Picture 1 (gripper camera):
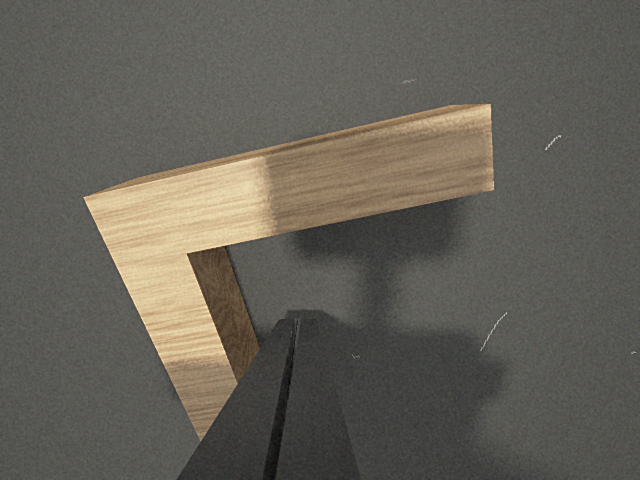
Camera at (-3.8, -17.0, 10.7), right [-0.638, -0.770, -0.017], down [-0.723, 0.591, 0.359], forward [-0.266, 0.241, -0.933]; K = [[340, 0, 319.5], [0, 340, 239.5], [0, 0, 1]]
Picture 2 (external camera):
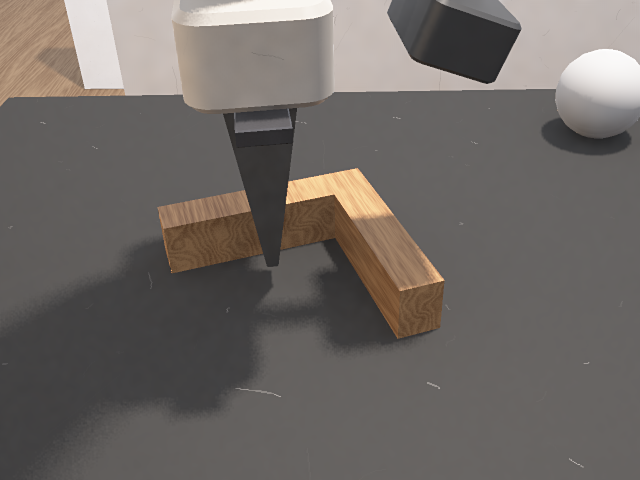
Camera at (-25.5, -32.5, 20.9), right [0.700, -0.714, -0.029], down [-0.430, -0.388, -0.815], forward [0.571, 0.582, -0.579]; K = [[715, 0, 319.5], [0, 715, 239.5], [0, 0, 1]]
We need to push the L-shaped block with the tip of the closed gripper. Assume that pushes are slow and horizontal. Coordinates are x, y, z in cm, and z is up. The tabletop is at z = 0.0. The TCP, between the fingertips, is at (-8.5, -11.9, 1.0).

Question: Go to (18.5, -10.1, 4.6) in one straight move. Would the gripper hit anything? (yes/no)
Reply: yes
